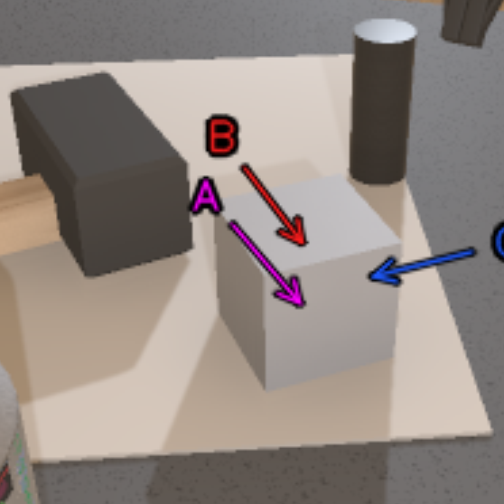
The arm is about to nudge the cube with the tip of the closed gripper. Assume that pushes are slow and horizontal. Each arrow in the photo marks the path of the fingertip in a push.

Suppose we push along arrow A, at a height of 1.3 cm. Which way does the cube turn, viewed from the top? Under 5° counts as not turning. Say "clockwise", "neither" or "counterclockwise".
neither
